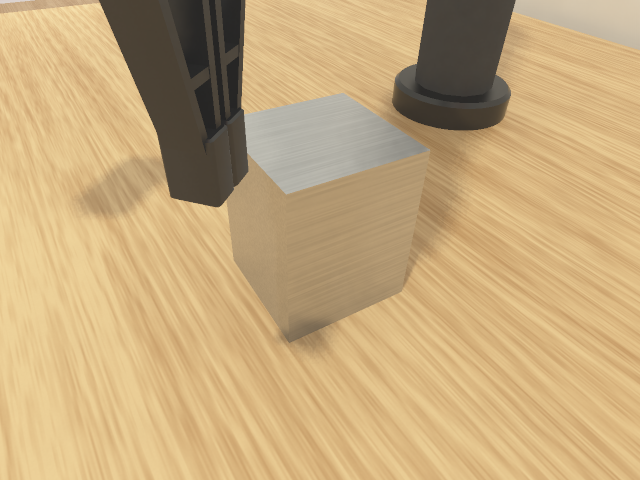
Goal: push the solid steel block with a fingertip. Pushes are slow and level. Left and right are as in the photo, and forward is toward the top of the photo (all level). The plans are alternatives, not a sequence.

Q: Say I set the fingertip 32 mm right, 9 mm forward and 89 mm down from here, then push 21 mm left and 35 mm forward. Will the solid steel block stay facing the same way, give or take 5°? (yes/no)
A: no

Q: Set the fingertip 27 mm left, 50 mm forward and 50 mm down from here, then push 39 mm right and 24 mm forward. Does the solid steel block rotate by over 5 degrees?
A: Yes

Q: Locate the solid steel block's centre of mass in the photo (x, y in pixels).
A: [317, 213]

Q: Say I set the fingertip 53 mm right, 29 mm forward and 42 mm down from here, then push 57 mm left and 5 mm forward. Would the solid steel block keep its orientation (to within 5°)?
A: No

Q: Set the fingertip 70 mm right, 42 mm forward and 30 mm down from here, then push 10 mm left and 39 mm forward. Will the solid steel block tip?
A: No.

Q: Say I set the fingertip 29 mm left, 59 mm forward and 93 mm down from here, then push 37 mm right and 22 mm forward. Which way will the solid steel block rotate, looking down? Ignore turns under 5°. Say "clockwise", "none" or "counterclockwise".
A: clockwise

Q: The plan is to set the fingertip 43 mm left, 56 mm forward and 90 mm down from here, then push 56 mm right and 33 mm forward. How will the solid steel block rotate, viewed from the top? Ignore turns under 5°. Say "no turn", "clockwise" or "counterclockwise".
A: clockwise

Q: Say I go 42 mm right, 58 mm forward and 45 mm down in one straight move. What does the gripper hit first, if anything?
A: The solid steel block
